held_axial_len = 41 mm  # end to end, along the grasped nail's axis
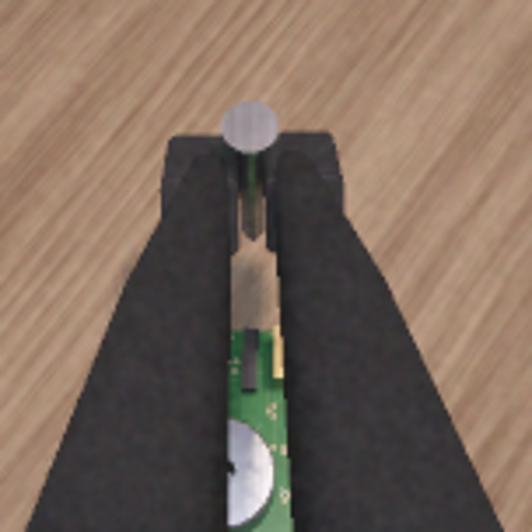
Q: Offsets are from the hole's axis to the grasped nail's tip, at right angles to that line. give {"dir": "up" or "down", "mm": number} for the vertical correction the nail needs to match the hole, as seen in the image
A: {"dir": "down", "mm": 36.1}

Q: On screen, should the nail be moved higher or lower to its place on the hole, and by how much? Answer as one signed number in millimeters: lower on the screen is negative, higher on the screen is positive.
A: -36.1 mm

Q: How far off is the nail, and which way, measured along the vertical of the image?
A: 36.1 mm toward the top

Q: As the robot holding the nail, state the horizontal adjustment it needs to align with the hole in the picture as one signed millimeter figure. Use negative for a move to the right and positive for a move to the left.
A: +6.1 mm

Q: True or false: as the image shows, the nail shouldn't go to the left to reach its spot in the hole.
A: False
